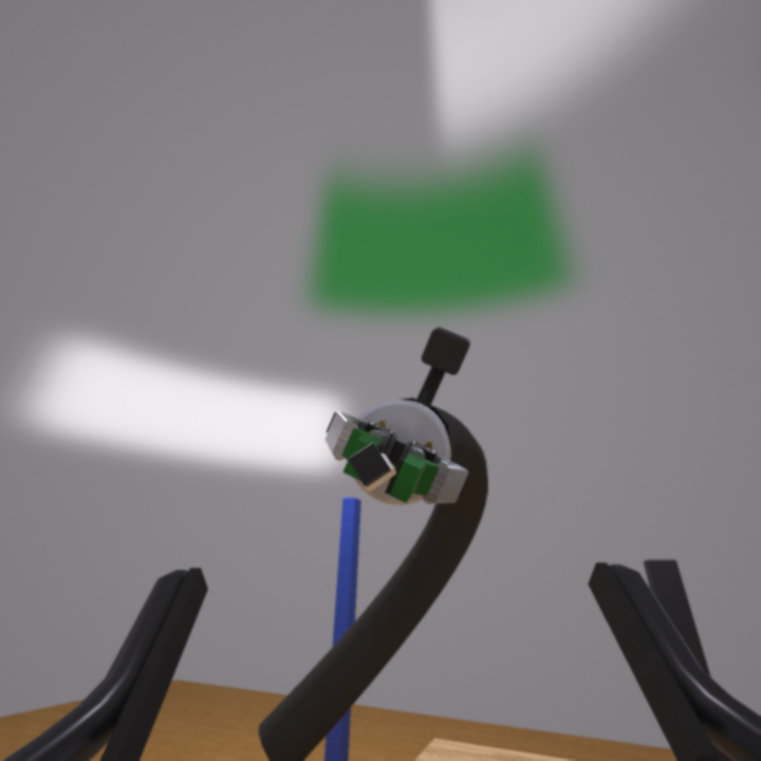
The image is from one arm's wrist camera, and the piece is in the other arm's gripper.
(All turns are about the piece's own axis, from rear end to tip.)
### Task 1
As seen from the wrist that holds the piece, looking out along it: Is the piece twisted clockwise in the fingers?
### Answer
No

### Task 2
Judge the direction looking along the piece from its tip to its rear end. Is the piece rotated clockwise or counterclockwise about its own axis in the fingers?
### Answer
Clockwise

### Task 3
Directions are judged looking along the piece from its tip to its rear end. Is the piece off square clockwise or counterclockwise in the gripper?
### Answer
Clockwise
